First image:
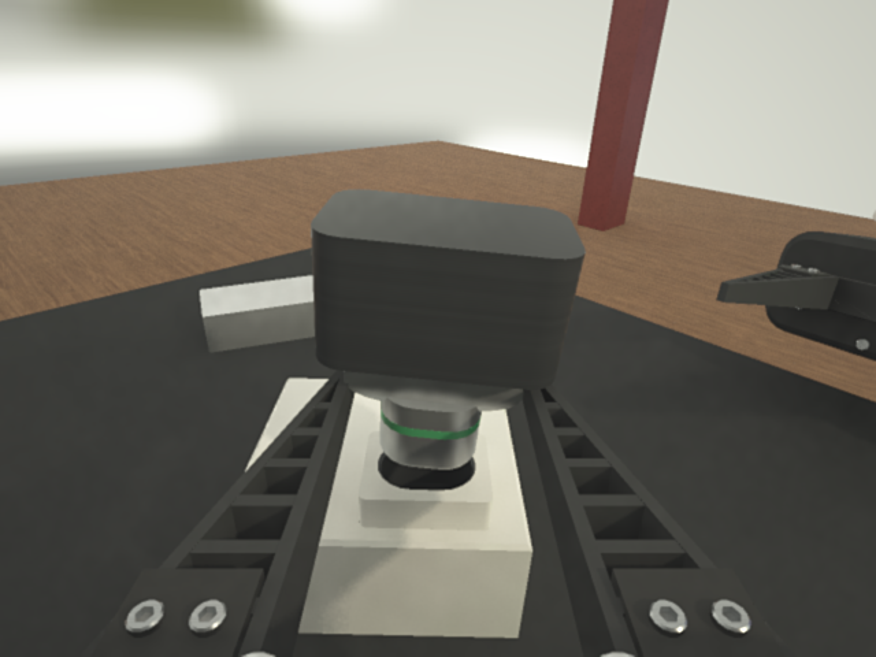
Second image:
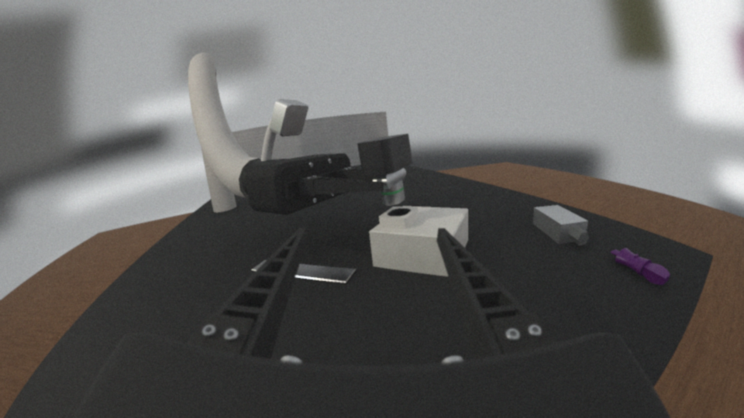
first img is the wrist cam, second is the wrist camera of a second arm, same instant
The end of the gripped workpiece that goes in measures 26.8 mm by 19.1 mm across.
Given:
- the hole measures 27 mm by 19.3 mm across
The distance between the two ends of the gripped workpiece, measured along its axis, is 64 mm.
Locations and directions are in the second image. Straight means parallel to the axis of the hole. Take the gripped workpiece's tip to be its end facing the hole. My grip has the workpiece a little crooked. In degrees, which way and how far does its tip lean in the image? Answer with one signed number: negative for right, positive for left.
-4°

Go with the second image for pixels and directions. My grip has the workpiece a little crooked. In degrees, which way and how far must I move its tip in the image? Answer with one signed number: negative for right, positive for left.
4°

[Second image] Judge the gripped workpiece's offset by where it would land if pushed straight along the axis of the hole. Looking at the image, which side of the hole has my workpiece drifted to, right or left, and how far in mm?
Left, 4.1 mm

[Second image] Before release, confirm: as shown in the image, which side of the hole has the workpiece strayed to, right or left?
Left

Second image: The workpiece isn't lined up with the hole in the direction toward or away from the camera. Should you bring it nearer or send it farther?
Nearer
